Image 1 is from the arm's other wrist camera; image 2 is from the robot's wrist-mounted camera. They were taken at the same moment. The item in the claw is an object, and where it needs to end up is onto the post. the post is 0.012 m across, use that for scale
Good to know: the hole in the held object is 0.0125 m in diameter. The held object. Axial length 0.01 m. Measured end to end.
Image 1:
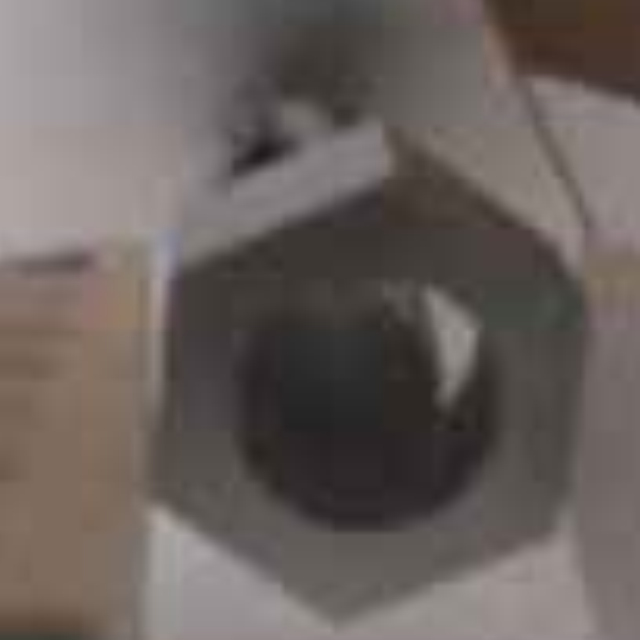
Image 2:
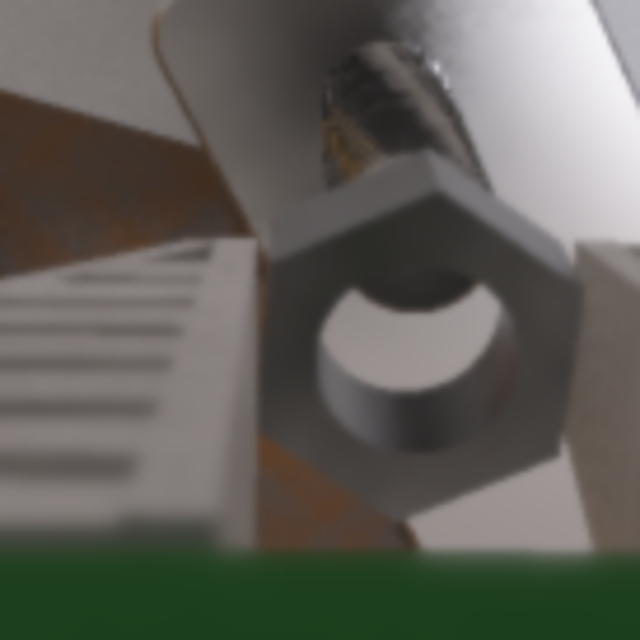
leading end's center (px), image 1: (352, 330)
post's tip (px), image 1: (333, 394)
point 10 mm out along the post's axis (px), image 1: (345, 472)
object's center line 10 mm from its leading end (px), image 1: (366, 405)
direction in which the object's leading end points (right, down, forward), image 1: [0.01, -0.30, 0.95]
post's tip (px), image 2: (417, 236)
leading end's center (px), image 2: (406, 305)
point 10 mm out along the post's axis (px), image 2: (428, 284)
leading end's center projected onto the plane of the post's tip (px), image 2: (404, 294)
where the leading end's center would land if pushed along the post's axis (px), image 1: (349, 316)
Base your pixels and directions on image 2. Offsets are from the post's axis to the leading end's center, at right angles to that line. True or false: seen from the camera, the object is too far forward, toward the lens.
False
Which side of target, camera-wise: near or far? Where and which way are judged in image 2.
Far.
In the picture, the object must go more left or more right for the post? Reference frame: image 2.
More right
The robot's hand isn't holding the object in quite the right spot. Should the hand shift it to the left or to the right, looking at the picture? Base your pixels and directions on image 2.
It should shift it to the right.
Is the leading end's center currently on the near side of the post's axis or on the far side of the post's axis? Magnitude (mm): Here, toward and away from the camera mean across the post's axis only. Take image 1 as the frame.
near side, 4 mm
